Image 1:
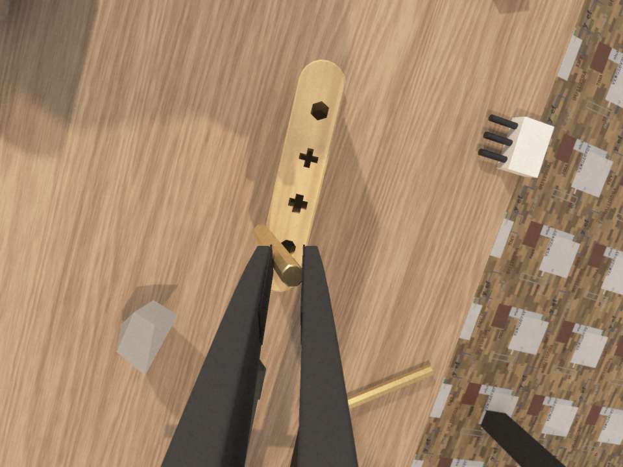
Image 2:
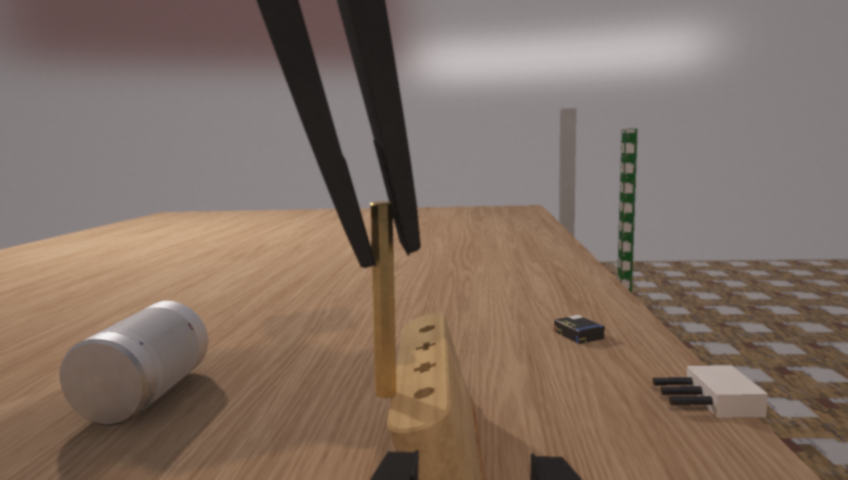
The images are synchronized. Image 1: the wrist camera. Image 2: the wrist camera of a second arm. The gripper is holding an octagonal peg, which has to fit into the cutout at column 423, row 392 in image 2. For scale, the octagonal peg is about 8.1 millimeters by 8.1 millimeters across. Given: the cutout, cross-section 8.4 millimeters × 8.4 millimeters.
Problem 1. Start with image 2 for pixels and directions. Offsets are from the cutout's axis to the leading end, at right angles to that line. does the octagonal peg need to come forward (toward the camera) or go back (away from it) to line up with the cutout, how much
forward, 8 mm

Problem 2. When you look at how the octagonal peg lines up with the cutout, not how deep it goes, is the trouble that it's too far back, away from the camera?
Yes

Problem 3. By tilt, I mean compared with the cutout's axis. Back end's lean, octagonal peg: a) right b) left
a

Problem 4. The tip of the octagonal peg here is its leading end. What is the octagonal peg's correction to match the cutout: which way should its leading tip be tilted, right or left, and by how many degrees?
Right, 15 degrees

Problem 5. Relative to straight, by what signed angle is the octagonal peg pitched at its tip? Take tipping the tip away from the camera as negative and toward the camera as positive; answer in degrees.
-3°

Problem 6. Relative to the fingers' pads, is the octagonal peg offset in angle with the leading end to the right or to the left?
Left
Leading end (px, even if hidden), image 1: [260, 232]
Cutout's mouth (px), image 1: [287, 248]
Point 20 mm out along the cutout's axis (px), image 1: [285, 255]
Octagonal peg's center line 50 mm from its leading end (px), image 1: [279, 256]
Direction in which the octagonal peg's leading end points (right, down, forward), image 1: [-0.26, -0.21, 0.94]
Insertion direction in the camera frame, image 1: [0.00, -0.15, 0.99]
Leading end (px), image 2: [385, 394]
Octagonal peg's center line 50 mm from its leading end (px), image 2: [382, 270]
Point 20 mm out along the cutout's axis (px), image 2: [408, 345]
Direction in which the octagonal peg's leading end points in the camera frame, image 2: [0.01, 0.98, 0.17]
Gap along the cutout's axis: 1 mm
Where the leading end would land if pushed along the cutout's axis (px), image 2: [386, 396]
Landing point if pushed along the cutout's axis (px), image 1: [261, 231]
